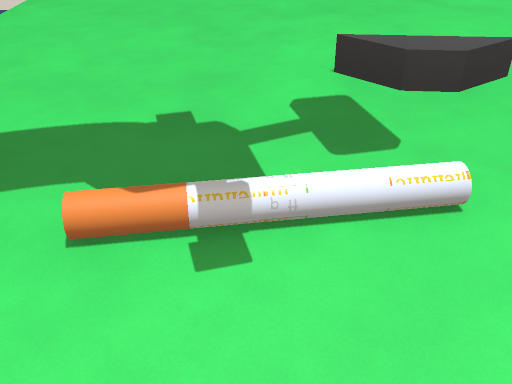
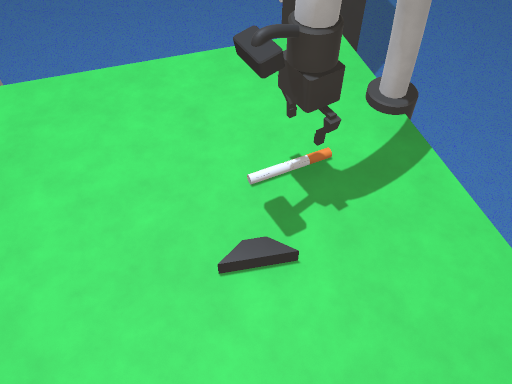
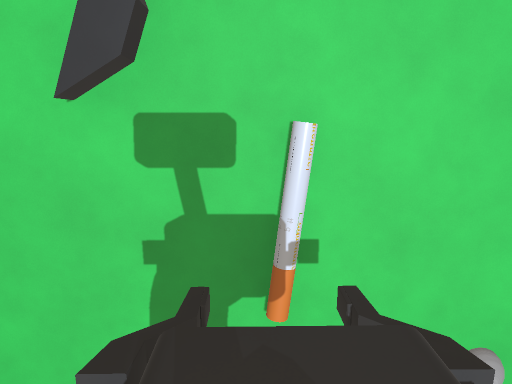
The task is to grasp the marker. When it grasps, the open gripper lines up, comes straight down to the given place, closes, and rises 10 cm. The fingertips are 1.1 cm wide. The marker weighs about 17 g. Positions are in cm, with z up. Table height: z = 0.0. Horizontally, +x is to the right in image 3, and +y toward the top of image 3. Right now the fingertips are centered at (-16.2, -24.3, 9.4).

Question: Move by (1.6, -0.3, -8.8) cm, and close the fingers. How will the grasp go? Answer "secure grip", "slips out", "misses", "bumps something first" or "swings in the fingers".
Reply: secure grip

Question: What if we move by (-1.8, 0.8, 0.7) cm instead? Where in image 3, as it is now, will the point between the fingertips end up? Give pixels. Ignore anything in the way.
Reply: (232, 288)

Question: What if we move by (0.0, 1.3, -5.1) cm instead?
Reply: (268, 232)

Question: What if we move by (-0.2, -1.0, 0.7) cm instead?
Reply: (269, 326)

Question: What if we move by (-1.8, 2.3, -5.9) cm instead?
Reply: (237, 213)

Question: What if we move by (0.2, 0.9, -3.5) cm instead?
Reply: (273, 249)

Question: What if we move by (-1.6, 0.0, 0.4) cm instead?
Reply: (238, 302)

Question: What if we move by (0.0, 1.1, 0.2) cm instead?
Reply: (274, 277)
